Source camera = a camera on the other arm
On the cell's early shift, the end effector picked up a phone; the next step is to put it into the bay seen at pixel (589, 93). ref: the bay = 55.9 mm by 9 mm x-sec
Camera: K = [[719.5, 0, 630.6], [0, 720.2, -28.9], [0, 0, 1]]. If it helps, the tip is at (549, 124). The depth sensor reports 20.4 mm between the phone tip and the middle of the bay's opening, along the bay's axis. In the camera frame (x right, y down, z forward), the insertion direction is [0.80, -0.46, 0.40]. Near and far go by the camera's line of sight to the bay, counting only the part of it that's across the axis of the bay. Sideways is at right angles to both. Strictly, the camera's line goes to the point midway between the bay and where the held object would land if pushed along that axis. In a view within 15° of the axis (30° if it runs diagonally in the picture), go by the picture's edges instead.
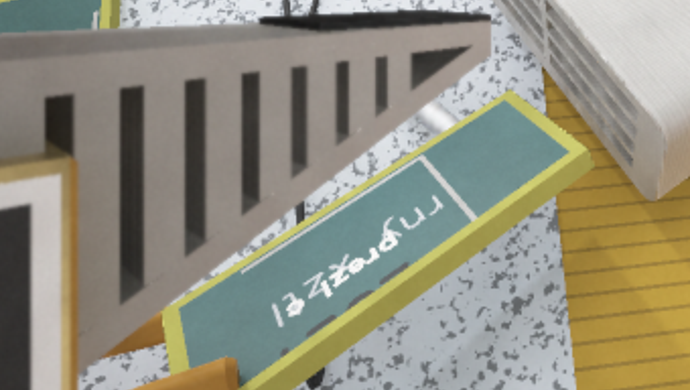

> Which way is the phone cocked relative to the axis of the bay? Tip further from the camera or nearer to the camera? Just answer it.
further
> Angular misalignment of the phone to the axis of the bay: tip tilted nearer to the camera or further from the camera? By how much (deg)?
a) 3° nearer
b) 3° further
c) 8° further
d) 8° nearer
b
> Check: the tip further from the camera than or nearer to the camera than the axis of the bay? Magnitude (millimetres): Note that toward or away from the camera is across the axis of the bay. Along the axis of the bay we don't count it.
Hard to tell from this view: somewhere between 13.0 mm nearer and 1.0 mm nearer. I'd look again from closer, or from another side.
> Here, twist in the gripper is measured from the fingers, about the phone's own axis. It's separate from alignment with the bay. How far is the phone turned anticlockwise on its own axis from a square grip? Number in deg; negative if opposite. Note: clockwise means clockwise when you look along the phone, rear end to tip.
-20
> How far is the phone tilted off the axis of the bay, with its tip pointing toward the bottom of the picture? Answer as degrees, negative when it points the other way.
-1
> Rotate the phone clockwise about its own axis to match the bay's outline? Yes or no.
yes
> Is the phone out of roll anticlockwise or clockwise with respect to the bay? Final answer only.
anticlockwise
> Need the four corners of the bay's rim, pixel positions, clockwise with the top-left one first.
(548, 35), (634, 144), (633, 154), (549, 47)
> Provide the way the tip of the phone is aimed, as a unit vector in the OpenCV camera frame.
[0.76, -0.46, 0.45]
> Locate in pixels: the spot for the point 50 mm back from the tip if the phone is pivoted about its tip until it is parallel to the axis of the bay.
(423, 206)
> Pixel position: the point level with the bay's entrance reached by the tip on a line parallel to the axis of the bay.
(596, 94)
